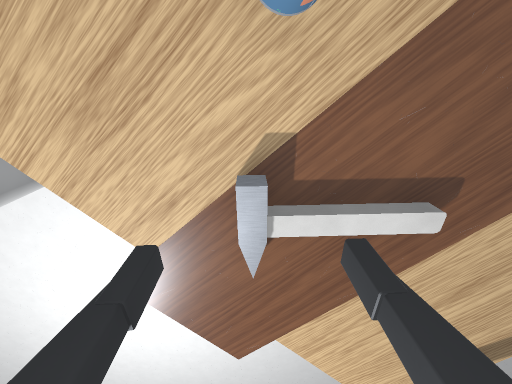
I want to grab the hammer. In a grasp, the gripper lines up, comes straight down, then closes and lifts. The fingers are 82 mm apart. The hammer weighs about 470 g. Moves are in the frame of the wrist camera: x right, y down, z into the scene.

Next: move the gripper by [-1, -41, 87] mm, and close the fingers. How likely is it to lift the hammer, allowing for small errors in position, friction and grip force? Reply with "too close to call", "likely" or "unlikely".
too close to call

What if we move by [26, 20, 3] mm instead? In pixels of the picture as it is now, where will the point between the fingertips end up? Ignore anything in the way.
[308, 295]

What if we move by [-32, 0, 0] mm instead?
[182, 254]

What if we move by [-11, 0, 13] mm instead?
[231, 246]

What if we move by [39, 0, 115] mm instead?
[293, 220]

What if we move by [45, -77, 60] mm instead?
[314, 126]

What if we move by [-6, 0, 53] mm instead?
[245, 232]

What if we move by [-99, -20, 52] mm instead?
[111, 203]

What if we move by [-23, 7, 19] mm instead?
[210, 256]
